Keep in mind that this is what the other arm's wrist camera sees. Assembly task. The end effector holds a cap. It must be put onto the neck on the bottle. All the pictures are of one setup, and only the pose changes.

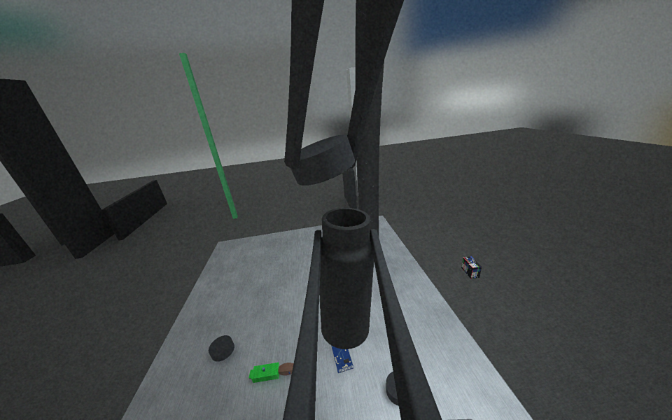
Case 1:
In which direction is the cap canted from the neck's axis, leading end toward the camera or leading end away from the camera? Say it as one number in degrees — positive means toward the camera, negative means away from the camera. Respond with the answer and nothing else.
-2

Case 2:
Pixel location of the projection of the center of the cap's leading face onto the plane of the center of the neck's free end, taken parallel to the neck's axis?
(327, 220)

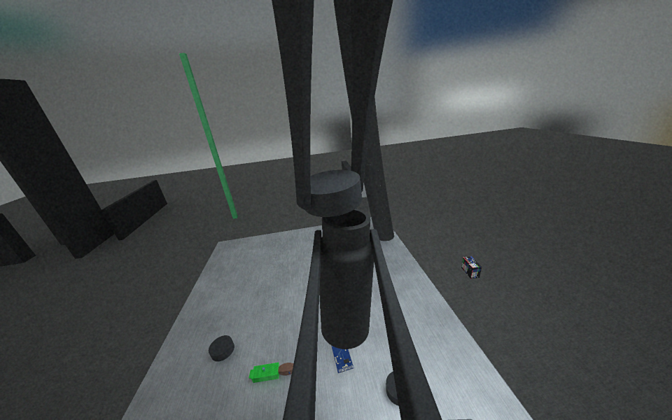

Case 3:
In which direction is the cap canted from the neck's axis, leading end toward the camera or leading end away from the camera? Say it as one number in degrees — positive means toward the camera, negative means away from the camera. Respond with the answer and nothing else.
-4

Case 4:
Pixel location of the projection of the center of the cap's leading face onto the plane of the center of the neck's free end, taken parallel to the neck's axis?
(333, 220)

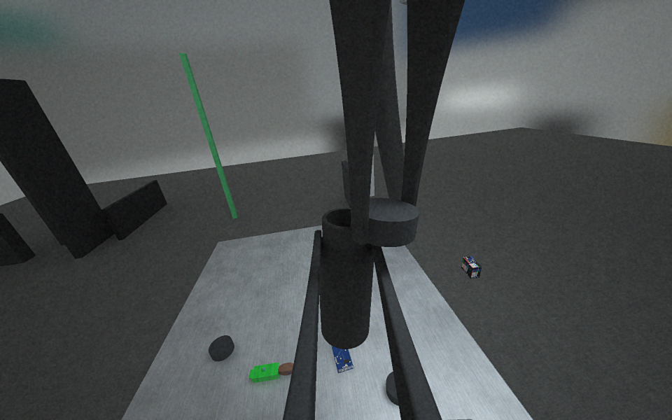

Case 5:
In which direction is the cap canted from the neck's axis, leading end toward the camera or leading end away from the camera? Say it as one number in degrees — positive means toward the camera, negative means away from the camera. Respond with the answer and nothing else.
3

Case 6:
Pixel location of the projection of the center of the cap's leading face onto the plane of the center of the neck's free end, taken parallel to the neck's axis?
(382, 233)

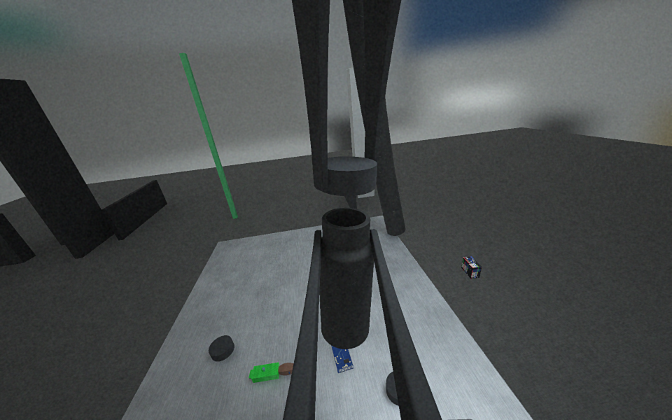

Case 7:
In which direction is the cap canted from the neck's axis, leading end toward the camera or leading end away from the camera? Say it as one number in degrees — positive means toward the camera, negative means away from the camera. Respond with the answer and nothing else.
0

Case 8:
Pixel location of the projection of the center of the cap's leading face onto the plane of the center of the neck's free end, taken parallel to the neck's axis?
(346, 217)

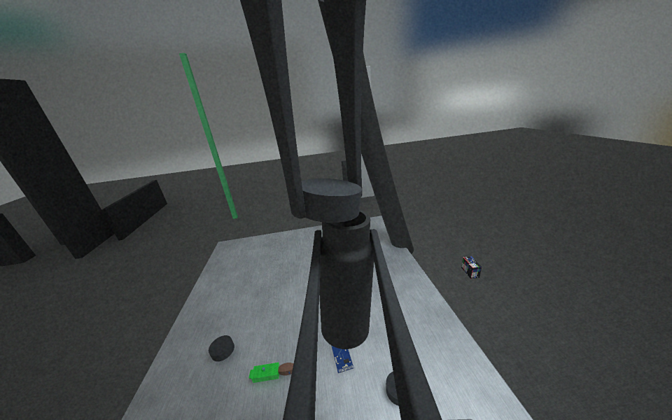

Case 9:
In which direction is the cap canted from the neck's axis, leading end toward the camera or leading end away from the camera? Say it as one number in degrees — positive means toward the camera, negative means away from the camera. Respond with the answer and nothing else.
4

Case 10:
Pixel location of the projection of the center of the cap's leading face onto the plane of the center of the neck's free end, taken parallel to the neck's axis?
(328, 228)
